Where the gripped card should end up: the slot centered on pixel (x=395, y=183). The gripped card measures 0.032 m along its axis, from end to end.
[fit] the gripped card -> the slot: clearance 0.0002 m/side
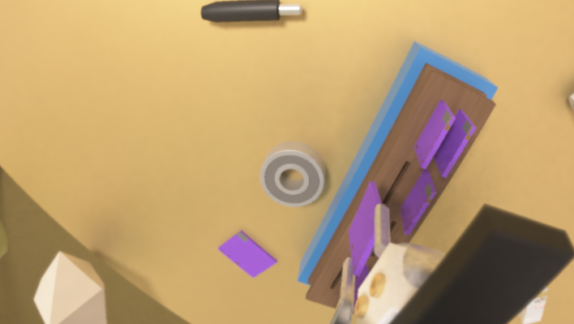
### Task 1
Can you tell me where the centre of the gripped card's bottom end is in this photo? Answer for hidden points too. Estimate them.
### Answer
[361, 207]
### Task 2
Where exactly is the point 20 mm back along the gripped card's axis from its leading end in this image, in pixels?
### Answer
[366, 231]
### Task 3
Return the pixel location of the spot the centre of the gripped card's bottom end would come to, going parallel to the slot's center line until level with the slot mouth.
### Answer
[360, 180]
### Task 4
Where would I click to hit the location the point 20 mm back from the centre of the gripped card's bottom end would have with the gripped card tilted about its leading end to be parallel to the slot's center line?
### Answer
[362, 237]
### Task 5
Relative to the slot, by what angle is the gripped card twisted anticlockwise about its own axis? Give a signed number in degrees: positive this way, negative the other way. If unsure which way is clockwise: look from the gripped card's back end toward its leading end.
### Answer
3
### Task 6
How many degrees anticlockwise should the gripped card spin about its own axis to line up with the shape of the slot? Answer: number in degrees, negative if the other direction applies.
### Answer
-3
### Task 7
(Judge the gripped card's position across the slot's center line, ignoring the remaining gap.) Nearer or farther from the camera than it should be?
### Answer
nearer
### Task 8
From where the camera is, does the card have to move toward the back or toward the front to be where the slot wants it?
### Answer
back
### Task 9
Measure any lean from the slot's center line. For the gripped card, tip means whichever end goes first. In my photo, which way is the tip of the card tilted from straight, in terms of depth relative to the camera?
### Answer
Away from the camera
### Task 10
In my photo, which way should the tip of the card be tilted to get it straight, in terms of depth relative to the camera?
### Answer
Toward the camera
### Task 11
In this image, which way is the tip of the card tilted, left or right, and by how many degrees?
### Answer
Left, 5 degrees
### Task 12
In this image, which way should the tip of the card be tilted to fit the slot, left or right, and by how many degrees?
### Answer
Right, 5 degrees
